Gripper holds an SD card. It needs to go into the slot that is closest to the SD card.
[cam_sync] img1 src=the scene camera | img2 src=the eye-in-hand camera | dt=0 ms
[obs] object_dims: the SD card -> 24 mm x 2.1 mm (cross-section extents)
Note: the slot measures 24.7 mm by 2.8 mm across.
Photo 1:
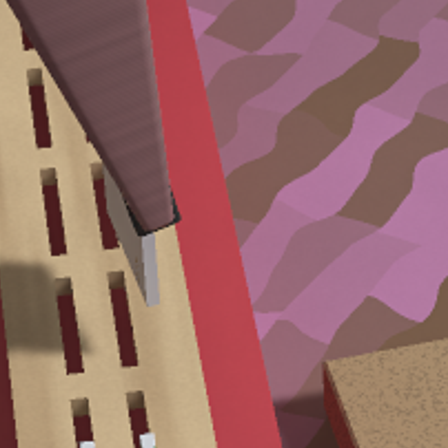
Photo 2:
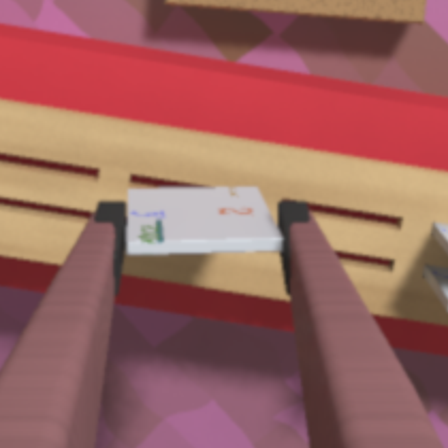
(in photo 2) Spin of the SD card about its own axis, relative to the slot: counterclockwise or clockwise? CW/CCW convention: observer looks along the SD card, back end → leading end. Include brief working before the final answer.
Across its leading end, its midline runs from (128, 194) to (256, 191)
Matched to the slot, that would run from (129, 183) to (255, 202)
So it's rolled about 9° counterclockwise
=> Counterclockwise
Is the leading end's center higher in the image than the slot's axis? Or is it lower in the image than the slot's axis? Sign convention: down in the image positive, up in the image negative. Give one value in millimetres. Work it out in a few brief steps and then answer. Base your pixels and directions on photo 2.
Leading end at (192, 193), slot at (190, 190)
Gap along the axis ≈ 12.5 mm
Pushed straight in, it lands at (193, 176)
Its miss has a component of 13.1 px up in the image
Scale that way ≈ 4.89 px/mm
Offset = 13.1 / 4.89 = 2.7 mm
=> -2.7
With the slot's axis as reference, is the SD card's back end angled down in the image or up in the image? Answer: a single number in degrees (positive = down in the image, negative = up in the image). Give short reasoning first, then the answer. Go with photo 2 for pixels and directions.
Leading end at (192, 193)
30 mm back along its center line: (204, 242)
If it were straight, that would be at (191, 242)
The difference has a component of 0.6 px down in the image
At about 6.24 px/mm, that's 0.6 / 6.24 = 0.1 mm
Its back end leans asin(0.1 / 30) = 0° that way
=> 0
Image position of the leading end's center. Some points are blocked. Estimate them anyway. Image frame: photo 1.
(133, 257)
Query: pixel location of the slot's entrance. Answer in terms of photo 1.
(122, 318)
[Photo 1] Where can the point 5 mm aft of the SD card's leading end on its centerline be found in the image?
(131, 235)
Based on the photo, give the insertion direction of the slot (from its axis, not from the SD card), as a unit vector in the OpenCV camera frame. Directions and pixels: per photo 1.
[0.05, 0.73, 0.69]
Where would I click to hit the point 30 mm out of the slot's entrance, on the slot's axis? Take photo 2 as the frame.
(188, 235)
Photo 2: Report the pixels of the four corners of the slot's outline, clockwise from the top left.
(130, 173), (252, 193), (250, 206), (128, 187)
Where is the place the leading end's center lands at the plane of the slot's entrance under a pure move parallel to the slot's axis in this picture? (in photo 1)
(139, 316)
